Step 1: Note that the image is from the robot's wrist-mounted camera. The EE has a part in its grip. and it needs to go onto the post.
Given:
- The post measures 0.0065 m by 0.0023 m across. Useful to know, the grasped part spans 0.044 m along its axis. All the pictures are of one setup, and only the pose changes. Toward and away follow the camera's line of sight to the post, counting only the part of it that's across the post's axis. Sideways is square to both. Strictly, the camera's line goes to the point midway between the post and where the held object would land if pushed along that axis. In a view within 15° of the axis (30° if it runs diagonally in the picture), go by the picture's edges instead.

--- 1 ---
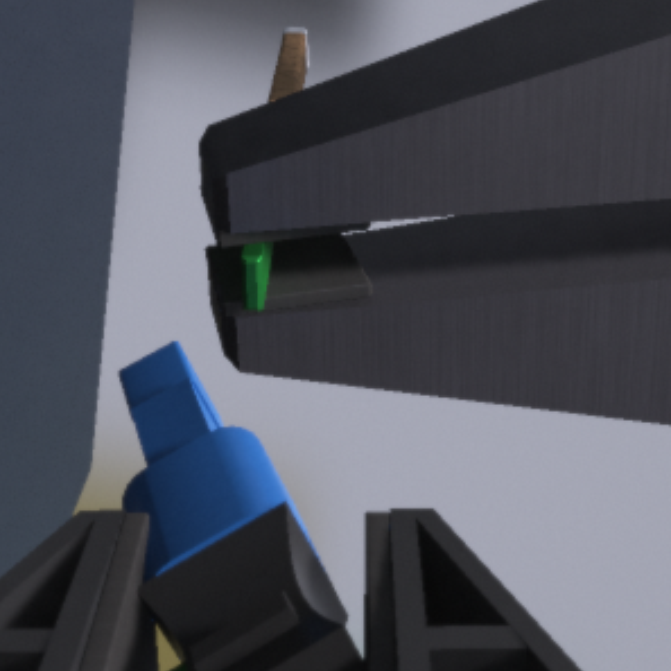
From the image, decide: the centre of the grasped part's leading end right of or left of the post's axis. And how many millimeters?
left, 5.7 mm
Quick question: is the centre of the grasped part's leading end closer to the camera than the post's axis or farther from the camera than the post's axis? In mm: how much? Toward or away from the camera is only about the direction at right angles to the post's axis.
farther, 7.3 mm
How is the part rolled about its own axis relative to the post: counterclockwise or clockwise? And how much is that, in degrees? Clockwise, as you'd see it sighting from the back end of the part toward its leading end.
counterclockwise, 22°
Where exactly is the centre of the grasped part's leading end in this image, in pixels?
(169, 394)
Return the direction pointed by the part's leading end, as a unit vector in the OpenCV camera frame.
[-0.35, -0.30, 0.89]

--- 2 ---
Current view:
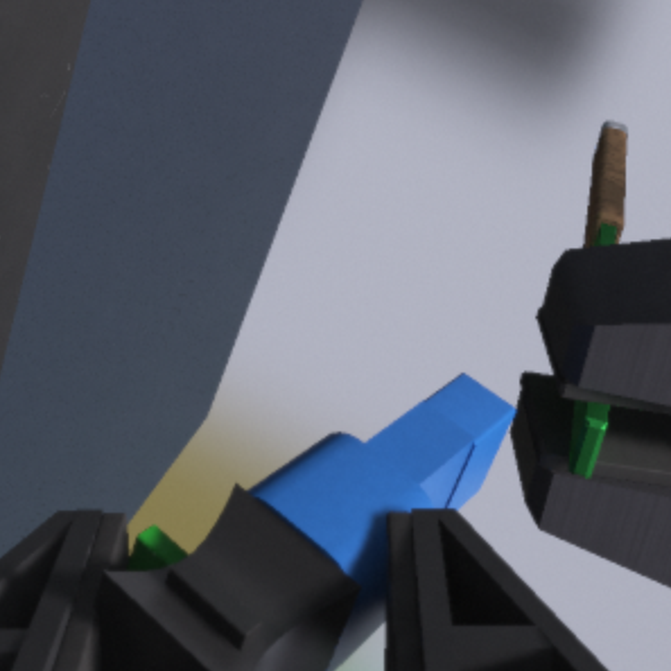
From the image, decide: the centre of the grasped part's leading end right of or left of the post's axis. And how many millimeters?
left, 11.3 mm
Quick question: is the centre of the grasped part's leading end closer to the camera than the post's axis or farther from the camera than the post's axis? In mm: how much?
closer, 0.8 mm
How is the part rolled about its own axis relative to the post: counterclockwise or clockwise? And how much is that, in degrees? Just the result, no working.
clockwise, 8°
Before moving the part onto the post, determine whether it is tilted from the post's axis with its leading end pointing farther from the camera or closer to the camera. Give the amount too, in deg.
farther, 1°
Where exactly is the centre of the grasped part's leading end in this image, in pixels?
(471, 431)
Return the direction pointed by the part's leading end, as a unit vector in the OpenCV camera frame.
[0.56, -0.19, 0.81]

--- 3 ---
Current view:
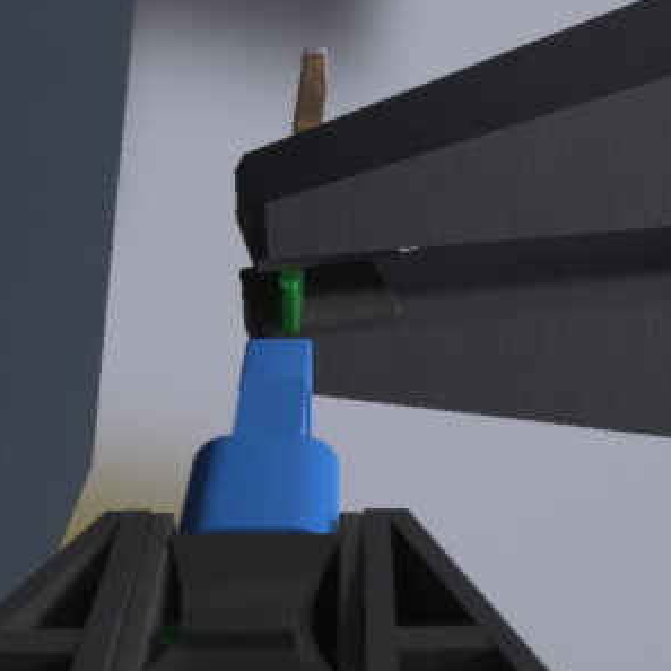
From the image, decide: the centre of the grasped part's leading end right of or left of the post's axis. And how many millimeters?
0.0 mm
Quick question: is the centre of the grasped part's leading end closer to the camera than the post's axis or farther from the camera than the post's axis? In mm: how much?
0.0 mm
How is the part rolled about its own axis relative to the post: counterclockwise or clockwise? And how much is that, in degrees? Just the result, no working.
0°
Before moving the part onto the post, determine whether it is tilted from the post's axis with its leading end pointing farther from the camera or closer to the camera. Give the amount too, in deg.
0°
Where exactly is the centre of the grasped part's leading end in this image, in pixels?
(280, 385)
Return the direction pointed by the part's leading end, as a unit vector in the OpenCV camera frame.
[-0.02, -0.32, 0.95]

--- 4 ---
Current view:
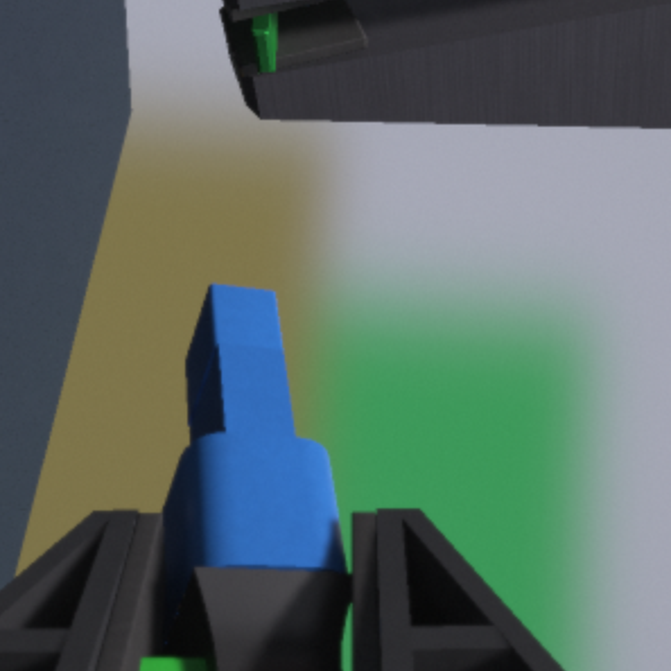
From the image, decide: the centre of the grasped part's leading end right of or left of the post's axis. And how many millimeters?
left, 1.6 mm
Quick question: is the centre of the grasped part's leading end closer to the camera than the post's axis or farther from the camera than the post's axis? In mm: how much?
farther, 2.7 mm
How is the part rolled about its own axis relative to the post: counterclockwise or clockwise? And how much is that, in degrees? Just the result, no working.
clockwise, 22°
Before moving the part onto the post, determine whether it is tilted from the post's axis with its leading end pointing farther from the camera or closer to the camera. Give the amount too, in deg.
farther, 2°
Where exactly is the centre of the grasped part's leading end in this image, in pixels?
(229, 325)
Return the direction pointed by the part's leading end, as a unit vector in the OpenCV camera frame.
[-0.17, -0.58, 0.80]

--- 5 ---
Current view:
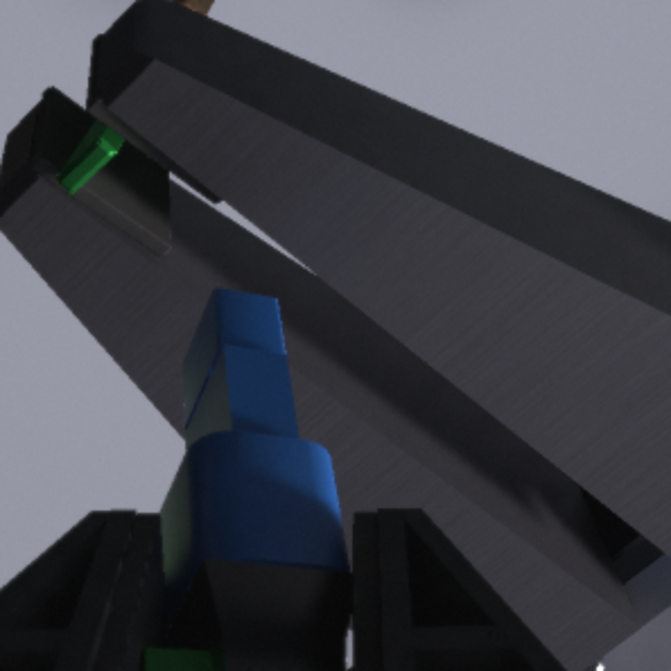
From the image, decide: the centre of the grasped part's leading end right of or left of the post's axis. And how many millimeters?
right, 18.6 mm
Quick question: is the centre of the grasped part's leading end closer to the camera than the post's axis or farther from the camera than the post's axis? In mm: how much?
farther, 8.7 mm
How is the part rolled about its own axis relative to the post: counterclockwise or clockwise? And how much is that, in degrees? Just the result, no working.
counterclockwise, 26°
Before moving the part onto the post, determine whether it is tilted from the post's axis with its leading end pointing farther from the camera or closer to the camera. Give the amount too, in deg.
closer, 10°
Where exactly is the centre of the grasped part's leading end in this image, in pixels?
(228, 331)
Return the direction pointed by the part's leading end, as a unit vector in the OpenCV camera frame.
[-0.17, -0.56, 0.81]

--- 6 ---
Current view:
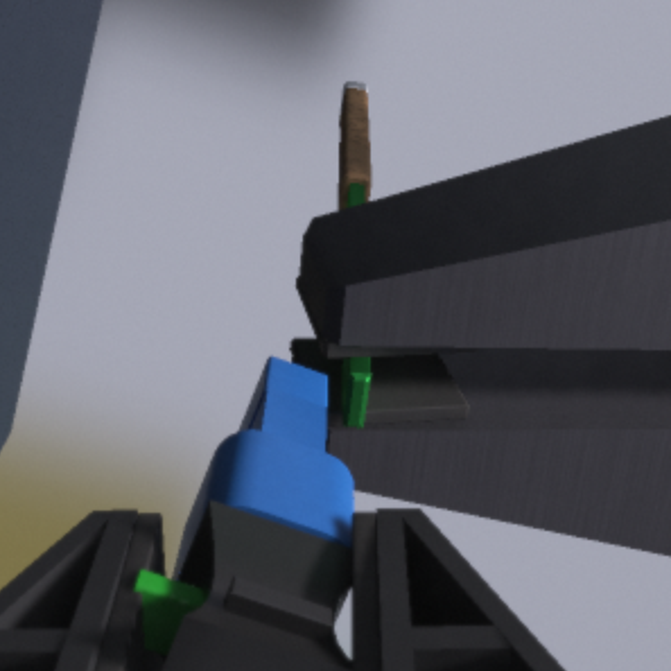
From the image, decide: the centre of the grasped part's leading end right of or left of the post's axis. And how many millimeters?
left, 7.8 mm
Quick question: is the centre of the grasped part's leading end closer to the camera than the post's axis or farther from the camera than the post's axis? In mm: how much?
closer, 0.3 mm
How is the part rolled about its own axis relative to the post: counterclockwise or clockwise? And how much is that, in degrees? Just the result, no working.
clockwise, 14°
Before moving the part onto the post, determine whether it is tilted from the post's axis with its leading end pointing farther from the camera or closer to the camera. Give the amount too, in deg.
farther, 6°
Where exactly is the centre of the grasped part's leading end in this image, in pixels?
(280, 410)
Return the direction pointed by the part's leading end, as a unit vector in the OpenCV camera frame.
[-0.02, -0.22, 0.97]

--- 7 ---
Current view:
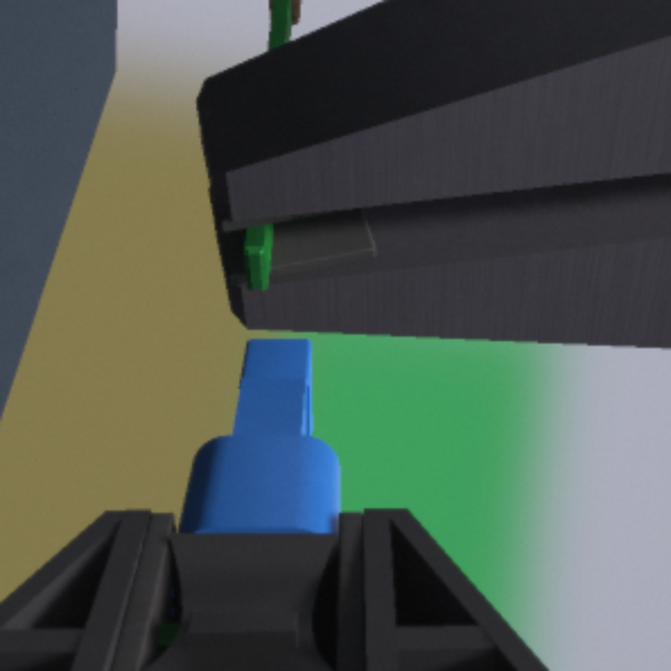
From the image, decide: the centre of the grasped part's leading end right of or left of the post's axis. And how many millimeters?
right, 3.6 mm
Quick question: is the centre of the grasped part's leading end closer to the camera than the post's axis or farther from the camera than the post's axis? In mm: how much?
farther, 2.3 mm
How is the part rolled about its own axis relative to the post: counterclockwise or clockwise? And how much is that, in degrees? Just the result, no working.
0°
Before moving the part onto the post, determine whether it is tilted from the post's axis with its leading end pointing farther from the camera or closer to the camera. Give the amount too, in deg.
farther, 20°
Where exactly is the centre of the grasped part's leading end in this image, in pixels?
(280, 385)
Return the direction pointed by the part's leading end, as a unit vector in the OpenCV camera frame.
[-0.02, -0.32, 0.95]

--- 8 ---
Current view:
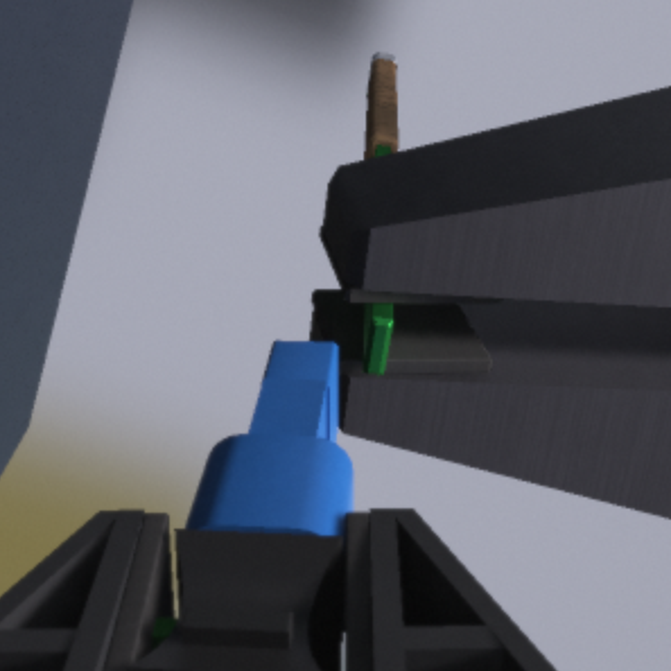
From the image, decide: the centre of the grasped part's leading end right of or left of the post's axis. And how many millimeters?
left, 7.0 mm
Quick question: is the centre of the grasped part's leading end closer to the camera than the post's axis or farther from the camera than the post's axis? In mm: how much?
farther, 3.4 mm
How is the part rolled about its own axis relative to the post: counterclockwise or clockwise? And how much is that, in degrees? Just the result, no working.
counterclockwise, 8°
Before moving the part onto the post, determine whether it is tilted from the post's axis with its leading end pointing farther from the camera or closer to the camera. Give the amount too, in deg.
0°
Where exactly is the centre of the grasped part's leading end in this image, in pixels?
(305, 387)
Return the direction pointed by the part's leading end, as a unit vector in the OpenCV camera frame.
[0.05, -0.32, 0.95]
